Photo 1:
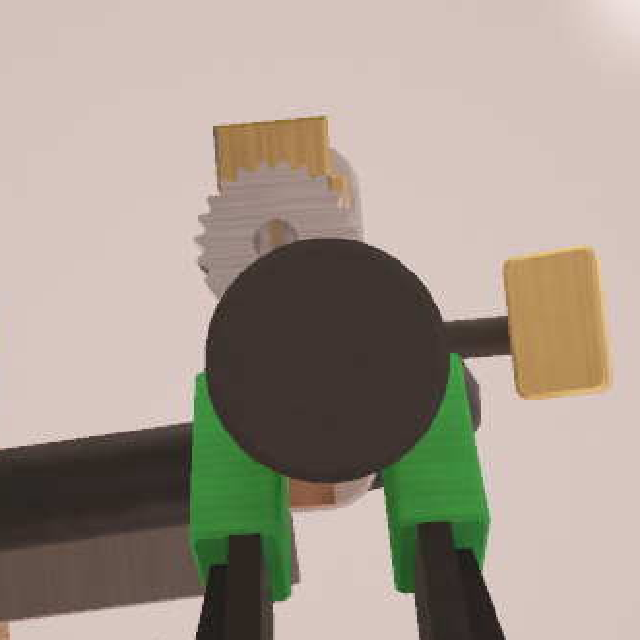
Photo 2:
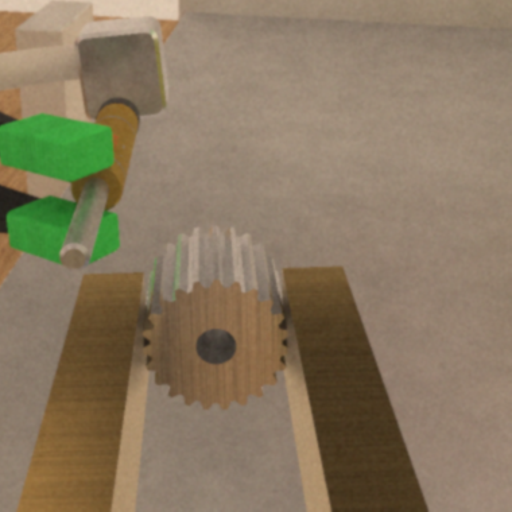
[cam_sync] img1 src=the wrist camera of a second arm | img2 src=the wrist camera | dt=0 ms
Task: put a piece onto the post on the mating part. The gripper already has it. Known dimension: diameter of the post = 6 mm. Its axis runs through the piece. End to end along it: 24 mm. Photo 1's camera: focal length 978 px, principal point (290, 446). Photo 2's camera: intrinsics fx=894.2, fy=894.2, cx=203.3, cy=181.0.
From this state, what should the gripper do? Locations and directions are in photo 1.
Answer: Move the piece 8.5 mm right and 26.7 mm toward the bottom of the picture. Then guide it straight on.
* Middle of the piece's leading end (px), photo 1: (275, 241)
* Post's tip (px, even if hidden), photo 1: (330, 411)
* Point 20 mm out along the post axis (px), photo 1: (330, 414)
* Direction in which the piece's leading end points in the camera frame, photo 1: [-0.04, 0.01, -1.00]
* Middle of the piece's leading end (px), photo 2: (214, 285)
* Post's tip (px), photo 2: (74, 258)
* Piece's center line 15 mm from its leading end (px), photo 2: (215, 321)
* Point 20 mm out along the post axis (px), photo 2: (59, 306)
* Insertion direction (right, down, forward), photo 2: [0.00, -0.34, 0.94]
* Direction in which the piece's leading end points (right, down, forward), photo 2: [0.00, -0.34, 0.94]
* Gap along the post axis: 0.2 mm
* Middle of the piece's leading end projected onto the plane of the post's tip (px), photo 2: (214, 284)
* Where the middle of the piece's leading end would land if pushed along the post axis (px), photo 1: (275, 241)
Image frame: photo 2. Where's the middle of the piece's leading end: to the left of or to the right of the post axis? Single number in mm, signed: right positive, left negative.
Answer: +28.0
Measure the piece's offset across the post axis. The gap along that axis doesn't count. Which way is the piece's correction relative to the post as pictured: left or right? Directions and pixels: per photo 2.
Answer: Left
